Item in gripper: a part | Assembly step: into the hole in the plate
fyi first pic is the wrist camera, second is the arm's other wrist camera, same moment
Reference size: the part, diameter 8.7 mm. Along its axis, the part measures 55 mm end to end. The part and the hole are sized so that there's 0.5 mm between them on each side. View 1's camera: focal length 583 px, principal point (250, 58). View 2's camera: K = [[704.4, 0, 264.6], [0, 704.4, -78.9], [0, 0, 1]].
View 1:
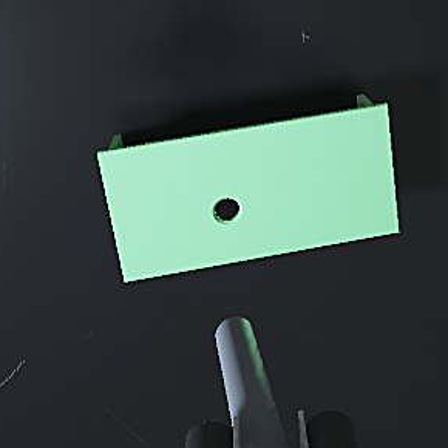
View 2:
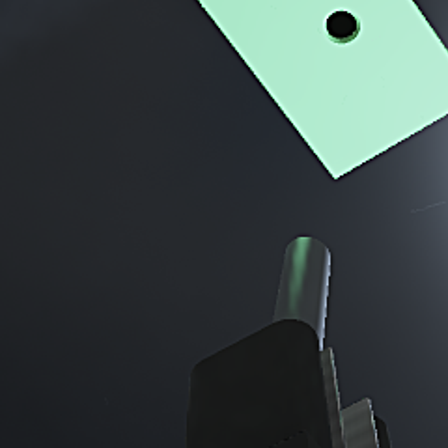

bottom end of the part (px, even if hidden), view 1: (233, 332)
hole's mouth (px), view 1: (227, 210)
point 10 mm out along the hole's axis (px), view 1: (229, 223)
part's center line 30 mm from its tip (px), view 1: (258, 431)
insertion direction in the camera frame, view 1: [-0.10, -0.22, 0.97]
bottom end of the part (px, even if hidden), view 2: (308, 254)
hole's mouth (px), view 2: (341, 26)
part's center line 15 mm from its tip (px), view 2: (300, 313)
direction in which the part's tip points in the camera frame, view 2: [0.15, -0.22, 0.96]
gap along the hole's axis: 88 mm
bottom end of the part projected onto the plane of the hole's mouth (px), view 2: (304, 55)
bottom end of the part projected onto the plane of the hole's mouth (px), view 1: (217, 175)

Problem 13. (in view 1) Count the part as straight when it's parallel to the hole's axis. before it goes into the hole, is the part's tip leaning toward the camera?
no

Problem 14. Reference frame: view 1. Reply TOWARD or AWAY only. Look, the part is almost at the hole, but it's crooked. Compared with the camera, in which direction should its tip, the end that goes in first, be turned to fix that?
TOWARD

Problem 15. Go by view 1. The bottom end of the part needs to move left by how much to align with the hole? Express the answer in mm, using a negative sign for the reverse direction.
-2

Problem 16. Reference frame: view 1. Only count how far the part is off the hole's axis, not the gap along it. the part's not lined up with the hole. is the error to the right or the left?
to the left

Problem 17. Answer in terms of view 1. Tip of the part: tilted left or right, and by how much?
Left by 4.9°

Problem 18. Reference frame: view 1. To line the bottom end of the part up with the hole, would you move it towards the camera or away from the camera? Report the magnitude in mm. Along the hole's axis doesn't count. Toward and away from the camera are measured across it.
away, 15 mm

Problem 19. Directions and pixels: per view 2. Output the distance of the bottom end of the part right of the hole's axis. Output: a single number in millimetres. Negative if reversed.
-12

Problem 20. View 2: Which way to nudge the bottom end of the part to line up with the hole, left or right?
right

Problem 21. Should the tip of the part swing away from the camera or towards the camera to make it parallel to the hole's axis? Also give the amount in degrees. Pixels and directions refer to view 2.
towards, 2.5°
